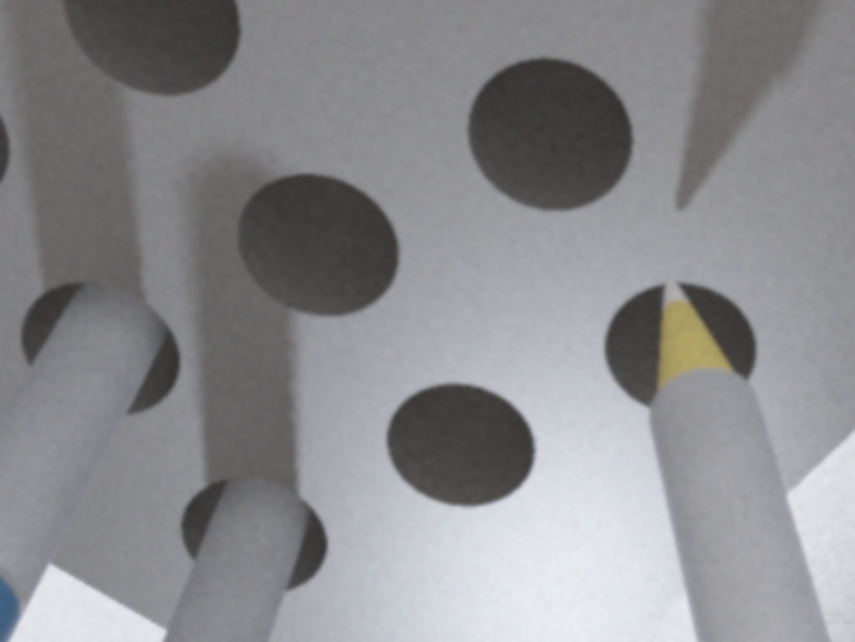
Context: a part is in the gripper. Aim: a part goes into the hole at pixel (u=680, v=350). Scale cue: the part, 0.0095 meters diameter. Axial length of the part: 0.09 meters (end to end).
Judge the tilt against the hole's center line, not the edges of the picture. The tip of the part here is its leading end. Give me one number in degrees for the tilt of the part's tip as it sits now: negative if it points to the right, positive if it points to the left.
+10°
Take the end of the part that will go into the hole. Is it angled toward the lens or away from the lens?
Toward the lens
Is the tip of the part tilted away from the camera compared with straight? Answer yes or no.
no
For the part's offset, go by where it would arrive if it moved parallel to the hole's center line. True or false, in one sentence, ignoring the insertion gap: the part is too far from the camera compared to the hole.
False, it is not too far from the camera.
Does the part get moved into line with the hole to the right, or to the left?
right
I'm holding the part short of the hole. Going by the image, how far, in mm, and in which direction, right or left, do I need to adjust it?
1.4 mm, right
